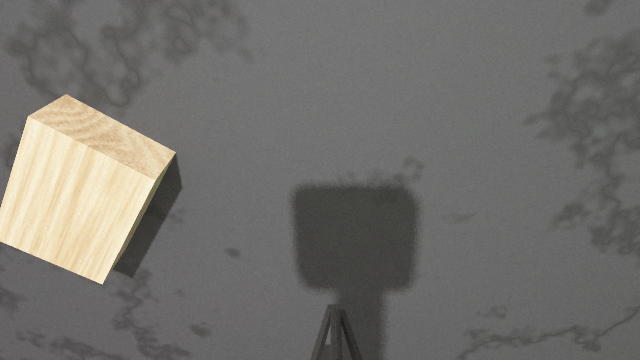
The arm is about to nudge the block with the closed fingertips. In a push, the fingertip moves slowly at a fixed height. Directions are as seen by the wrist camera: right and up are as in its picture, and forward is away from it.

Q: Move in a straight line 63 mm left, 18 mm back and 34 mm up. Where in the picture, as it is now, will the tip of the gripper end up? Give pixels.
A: [113, 213]

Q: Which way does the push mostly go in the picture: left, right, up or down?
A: left

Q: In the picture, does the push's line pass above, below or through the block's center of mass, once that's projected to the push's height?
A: Through it

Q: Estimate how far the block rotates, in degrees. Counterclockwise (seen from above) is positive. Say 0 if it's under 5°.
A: 0
